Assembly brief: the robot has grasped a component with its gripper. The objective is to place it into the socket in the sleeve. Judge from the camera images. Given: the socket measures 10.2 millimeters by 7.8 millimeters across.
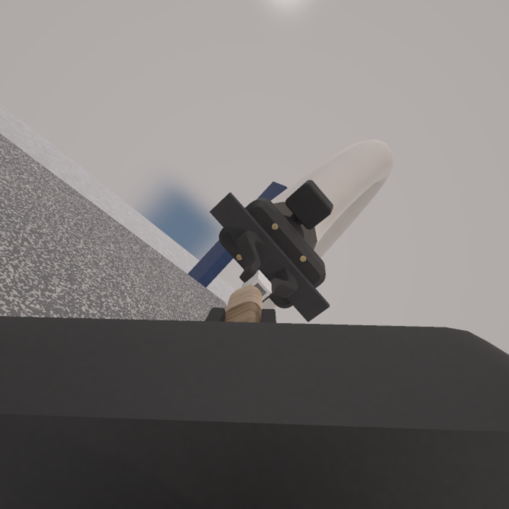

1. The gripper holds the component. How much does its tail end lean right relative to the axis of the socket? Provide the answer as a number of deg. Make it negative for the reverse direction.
1
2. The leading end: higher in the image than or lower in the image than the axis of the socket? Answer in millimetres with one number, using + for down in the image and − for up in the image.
-7.4
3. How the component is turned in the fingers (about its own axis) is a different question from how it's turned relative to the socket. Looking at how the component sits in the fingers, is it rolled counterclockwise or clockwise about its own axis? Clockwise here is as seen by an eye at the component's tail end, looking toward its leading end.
Counterclockwise
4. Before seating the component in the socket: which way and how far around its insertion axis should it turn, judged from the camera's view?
counterclockwise 17°
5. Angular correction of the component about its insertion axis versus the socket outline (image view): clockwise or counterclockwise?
counterclockwise
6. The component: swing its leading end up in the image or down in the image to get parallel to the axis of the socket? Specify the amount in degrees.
Down, 1°
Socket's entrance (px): (255, 293)
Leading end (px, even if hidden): (246, 292)
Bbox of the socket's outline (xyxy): [244, 282, 266, 304]
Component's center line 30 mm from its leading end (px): (243, 313)
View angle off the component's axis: 16°
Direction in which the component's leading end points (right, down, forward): [0.01, -0.16, 0.99]
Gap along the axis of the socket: 25.9 mm
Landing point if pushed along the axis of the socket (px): (249, 280)
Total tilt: 2°
